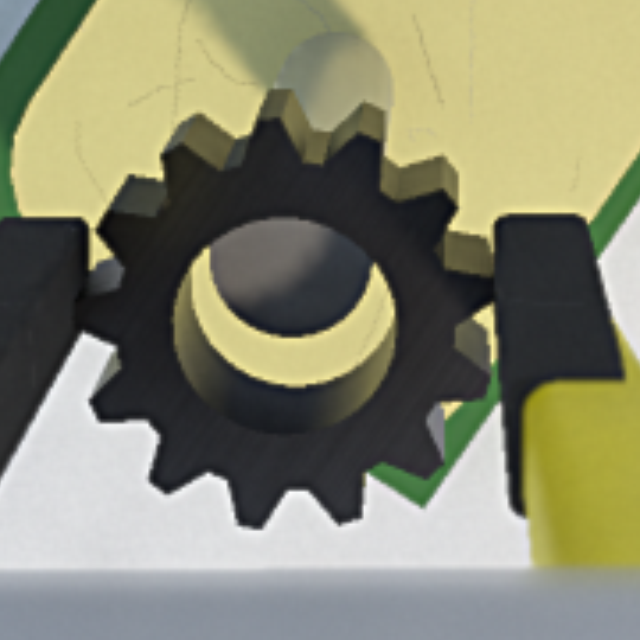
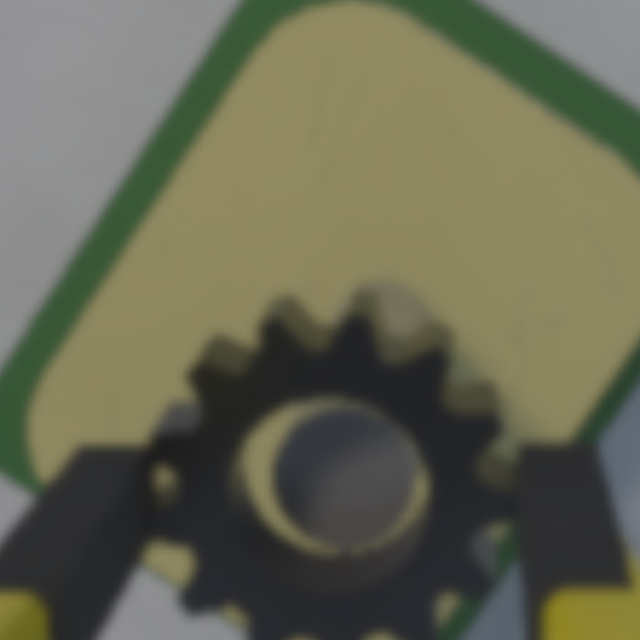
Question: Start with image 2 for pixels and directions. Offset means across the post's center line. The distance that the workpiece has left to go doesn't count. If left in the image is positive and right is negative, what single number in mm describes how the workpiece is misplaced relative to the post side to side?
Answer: +0.7 mm
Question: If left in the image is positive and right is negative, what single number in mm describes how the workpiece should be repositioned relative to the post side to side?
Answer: -0.7 mm
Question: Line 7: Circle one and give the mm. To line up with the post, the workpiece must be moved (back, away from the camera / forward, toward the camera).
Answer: Back, away from the camera, 1.5 mm
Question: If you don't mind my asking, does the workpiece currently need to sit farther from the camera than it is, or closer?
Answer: farther
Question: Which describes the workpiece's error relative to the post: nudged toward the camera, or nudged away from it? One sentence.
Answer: It's nudged toward the camera.
